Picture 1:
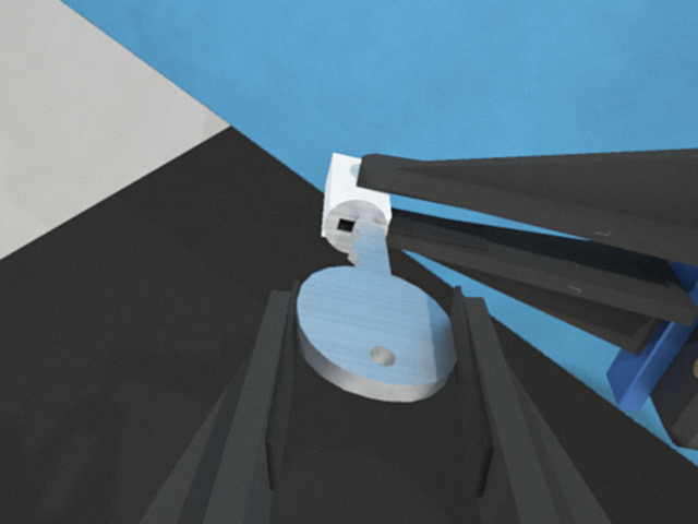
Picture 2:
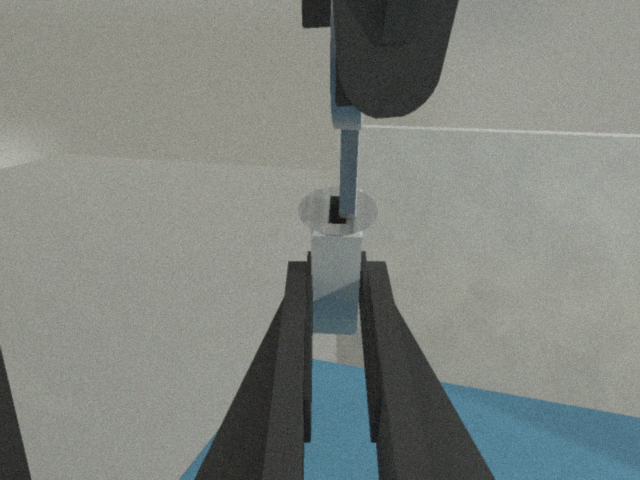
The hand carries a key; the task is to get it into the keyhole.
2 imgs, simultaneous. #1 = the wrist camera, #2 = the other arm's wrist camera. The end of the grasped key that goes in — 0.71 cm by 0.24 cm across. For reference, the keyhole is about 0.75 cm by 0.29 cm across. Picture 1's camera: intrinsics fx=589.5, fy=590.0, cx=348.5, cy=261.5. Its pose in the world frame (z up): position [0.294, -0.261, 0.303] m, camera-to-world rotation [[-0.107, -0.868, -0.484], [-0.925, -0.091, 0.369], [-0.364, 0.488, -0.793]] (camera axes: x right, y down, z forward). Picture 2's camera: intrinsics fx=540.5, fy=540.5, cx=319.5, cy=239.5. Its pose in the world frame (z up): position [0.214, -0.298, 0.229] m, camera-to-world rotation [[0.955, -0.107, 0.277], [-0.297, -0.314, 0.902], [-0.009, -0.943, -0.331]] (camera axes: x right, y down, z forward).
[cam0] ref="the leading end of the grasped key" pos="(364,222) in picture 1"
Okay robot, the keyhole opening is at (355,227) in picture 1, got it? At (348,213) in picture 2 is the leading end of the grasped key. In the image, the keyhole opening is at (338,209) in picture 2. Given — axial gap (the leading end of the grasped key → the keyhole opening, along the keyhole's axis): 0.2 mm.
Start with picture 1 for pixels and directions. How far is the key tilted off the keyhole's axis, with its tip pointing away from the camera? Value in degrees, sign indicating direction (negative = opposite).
-0.7
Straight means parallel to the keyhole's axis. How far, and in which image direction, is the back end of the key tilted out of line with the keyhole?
2.5° to the right
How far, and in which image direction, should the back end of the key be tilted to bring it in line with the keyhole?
2.5° to the left
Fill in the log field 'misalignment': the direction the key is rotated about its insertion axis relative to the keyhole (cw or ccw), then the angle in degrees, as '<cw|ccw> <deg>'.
cw 3.1
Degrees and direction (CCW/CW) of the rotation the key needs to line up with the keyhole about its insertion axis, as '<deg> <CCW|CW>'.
3.1 CCW
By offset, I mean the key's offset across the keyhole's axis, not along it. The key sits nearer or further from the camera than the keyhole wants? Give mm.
Nearer, 1 mm.
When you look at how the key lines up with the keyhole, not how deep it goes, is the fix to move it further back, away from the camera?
Yes
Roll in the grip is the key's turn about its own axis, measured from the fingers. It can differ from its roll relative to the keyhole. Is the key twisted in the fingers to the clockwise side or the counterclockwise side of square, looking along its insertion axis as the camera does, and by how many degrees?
the clockwise side, 16.2 degrees
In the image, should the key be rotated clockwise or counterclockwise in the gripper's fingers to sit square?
counterclockwise
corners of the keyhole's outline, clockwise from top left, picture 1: (339,217), (375,225), (371,237), (336,229)
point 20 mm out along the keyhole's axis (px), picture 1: (356,287)
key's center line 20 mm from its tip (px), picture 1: (370,283)
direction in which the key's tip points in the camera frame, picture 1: [-0.04, -0.59, 0.81]
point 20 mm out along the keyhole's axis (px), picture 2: (340,95)
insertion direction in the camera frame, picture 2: [0.01, 0.76, 0.65]
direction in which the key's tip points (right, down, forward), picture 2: [0.01, 0.73, 0.68]
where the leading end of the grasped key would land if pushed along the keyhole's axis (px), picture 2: (348,214)
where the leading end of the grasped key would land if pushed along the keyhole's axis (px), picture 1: (364,221)
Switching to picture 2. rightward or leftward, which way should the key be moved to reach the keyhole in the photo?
leftward
